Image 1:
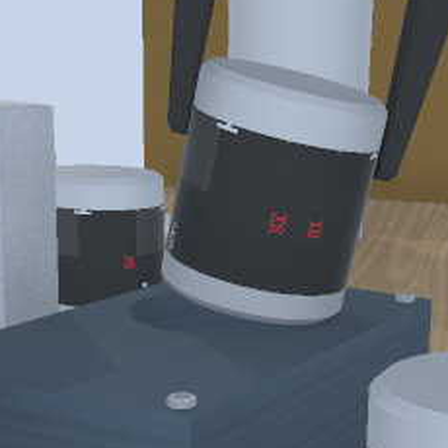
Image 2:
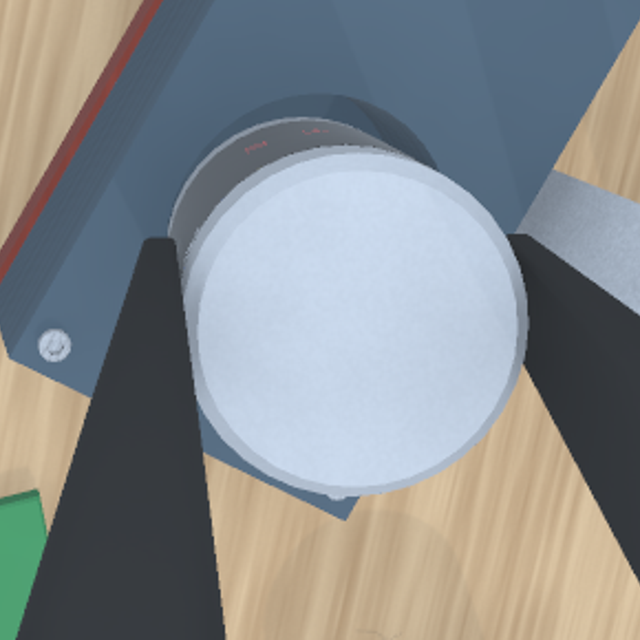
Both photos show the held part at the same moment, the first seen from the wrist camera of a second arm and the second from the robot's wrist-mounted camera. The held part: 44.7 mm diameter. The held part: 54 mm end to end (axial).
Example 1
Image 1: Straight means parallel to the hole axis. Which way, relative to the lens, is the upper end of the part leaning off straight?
Toward the lens
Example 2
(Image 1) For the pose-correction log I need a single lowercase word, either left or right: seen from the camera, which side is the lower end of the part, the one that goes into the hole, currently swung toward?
left
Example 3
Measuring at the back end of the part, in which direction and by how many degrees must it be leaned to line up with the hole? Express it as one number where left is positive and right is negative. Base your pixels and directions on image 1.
+11°
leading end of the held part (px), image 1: (251, 294)
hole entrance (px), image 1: (236, 310)
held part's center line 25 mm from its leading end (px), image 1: (272, 198)
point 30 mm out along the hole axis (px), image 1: (237, 190)
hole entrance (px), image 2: (311, 241)
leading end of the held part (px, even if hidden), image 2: (299, 249)
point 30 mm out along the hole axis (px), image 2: (378, 293)
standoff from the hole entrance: 4.3 mm
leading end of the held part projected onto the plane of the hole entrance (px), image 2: (291, 242)
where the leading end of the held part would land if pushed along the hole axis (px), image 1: (251, 310)
